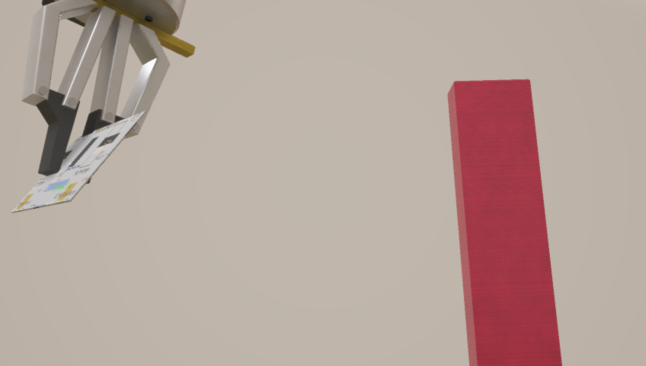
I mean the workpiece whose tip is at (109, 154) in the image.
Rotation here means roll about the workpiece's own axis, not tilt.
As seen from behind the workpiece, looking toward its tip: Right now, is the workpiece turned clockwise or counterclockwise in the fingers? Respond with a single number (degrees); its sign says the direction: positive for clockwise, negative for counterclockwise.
-24
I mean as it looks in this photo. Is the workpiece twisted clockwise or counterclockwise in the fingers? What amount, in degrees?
clockwise, 24°
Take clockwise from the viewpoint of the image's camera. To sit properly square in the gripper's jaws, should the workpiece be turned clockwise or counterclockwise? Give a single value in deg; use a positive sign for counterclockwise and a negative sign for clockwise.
24
